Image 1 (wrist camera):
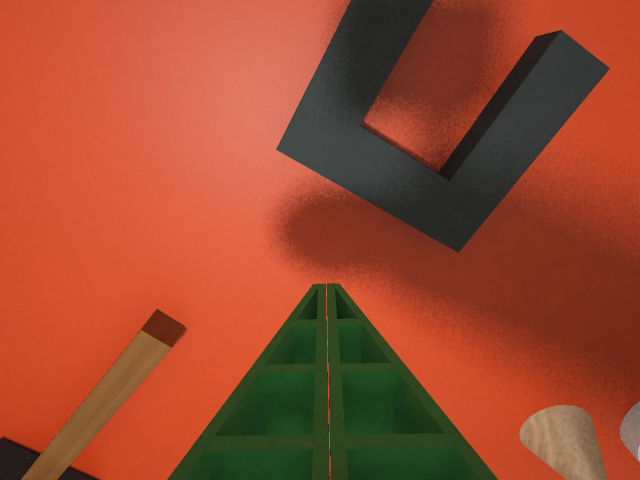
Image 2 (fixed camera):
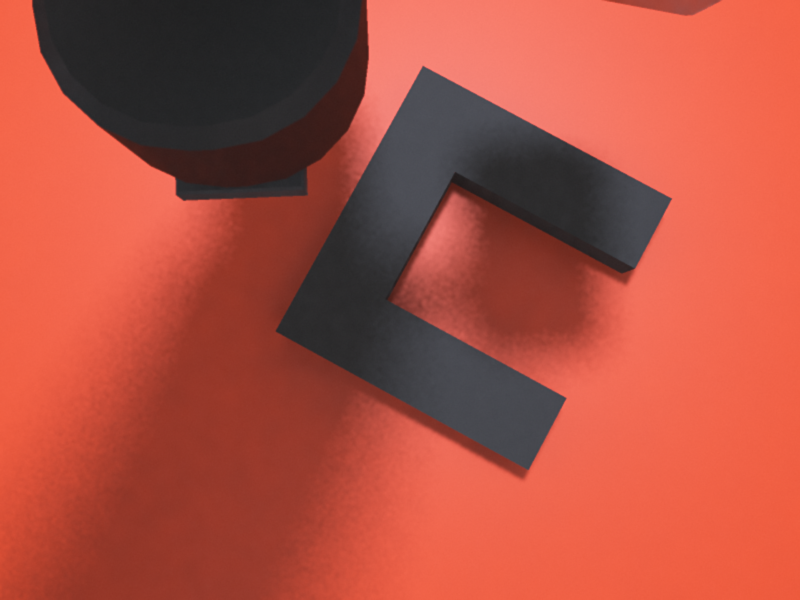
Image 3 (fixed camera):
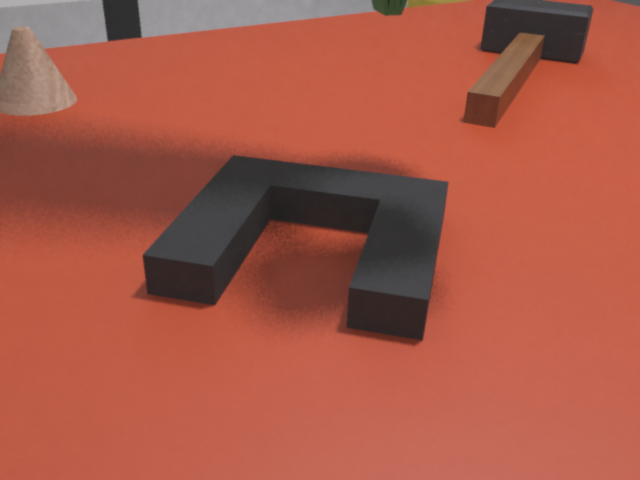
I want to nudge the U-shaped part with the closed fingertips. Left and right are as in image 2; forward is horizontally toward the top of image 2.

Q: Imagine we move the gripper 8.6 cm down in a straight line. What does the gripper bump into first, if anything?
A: Nothing
